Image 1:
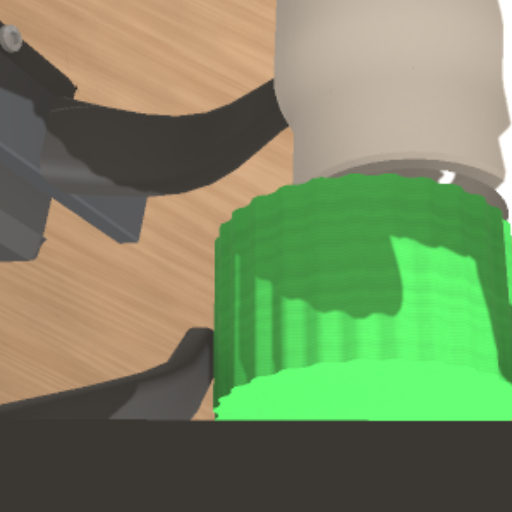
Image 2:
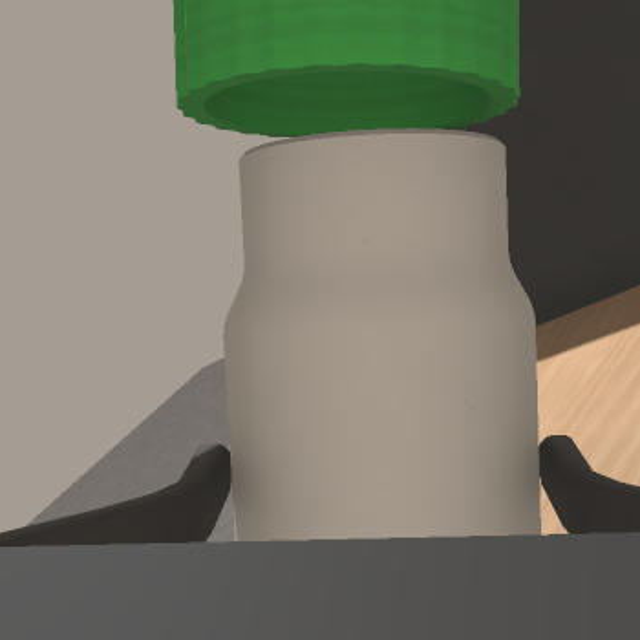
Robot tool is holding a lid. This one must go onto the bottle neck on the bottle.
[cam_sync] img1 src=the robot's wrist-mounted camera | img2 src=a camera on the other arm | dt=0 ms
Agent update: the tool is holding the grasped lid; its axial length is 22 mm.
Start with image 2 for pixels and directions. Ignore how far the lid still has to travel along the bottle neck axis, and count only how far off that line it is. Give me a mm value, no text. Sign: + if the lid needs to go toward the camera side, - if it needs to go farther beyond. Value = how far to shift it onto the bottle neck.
-5.5

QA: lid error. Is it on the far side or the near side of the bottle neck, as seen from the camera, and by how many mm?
Near side, 5.5 mm

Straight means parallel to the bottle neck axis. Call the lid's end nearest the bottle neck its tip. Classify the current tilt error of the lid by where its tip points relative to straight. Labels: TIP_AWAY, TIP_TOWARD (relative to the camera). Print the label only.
TIP_TOWARD

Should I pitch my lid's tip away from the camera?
Yes.

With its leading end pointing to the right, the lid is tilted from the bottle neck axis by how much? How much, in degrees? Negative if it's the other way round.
-1

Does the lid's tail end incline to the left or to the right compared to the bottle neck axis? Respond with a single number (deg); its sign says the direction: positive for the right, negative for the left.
1

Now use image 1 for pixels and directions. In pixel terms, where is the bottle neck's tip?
(410, 218)

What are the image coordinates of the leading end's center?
(363, 247)

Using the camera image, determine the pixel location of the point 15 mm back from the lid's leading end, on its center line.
(367, 356)

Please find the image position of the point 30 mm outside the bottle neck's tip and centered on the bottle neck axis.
(412, 439)

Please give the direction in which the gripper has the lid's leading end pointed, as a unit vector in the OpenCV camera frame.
[-0.03, -0.95, 0.33]

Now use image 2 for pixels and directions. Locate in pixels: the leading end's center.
(348, 106)

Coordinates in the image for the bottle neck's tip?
(371, 151)

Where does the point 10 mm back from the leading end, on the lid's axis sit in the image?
(346, 14)

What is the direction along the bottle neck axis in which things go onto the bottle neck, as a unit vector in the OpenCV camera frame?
[0.05, 0.99, 0.12]

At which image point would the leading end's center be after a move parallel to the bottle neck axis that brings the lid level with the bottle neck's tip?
(349, 144)

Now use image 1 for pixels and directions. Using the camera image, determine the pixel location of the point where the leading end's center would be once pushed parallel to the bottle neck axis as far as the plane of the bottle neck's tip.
(363, 218)

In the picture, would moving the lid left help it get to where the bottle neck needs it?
No
